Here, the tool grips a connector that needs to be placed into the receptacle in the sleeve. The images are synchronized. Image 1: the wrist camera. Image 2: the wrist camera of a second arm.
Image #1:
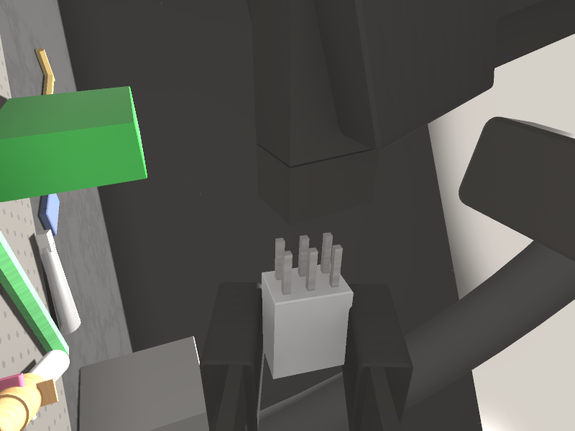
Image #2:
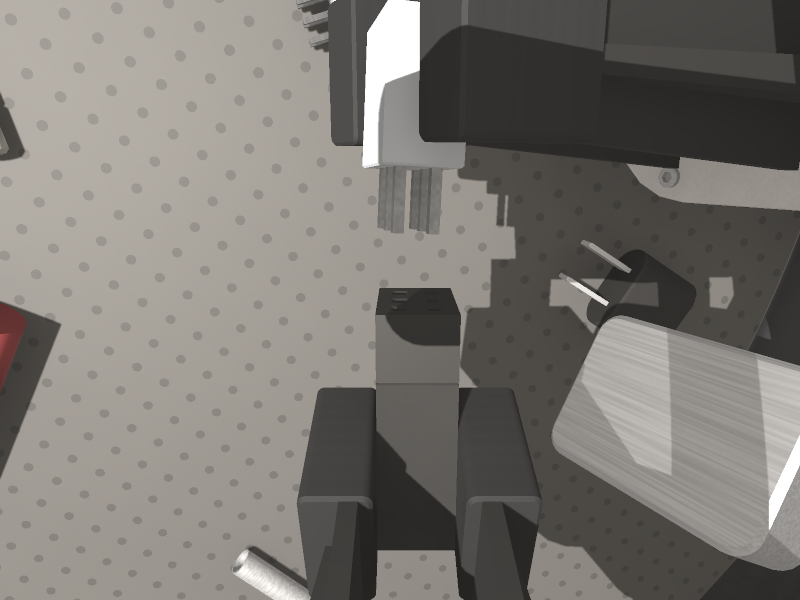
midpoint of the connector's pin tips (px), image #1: (308, 243)
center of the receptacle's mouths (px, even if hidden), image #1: (314, 198)
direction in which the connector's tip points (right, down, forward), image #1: [0.03, -0.90, -0.44]
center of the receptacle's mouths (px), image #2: (416, 300)
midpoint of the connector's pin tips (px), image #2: (406, 230)
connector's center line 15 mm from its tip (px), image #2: (411, 125)
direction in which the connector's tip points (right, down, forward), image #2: [-0.04, 0.98, 0.18]
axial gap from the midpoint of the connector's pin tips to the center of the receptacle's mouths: 11 mm
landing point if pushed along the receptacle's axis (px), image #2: (406, 300)
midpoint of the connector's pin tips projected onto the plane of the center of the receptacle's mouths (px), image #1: (310, 195)
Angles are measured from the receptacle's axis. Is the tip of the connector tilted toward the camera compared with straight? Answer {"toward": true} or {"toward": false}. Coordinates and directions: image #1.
{"toward": false}
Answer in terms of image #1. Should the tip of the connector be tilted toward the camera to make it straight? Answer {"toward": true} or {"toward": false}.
{"toward": true}
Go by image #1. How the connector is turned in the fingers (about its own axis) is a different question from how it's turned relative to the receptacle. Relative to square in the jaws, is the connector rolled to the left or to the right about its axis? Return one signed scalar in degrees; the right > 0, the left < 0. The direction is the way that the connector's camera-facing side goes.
17
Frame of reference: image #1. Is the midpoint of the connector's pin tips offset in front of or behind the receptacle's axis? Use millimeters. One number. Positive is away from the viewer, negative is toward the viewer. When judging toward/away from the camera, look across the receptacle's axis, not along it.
1
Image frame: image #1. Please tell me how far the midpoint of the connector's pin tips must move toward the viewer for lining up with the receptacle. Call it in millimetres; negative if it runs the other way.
1
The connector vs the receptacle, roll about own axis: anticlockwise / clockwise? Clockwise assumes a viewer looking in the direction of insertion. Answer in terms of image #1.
anticlockwise
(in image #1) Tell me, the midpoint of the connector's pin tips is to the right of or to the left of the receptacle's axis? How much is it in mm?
1 mm left
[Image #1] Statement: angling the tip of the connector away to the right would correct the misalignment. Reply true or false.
false
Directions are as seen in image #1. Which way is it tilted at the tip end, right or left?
right
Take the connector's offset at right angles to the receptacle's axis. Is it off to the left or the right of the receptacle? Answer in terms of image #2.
left
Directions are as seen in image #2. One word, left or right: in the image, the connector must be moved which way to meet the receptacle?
right
